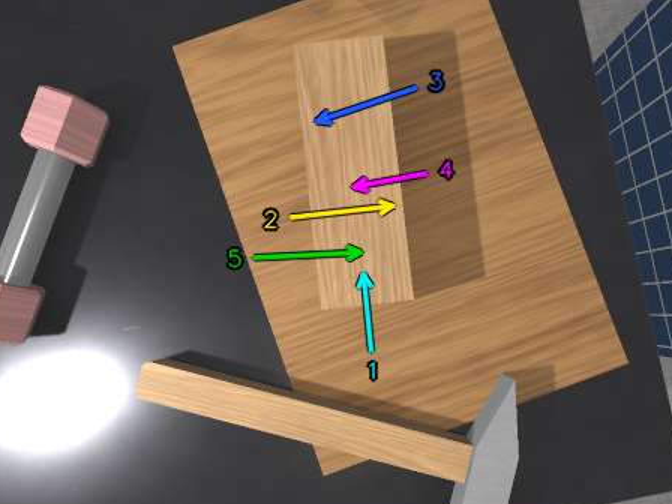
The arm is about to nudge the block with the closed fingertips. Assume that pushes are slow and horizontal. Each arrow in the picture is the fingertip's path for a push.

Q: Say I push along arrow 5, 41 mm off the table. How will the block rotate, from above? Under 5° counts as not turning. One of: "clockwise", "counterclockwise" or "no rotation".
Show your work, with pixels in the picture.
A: The push goes from [255, 257] to [360, 252].
In the picture, it goes mostly right.
The center of mass is at [353, 180]. Projected to the push's height, it's at [353, 174].
The push's line passes below the center of mass.
Pushing right, below the center of mass, turns it counterclockwise.
Answer: counterclockwise
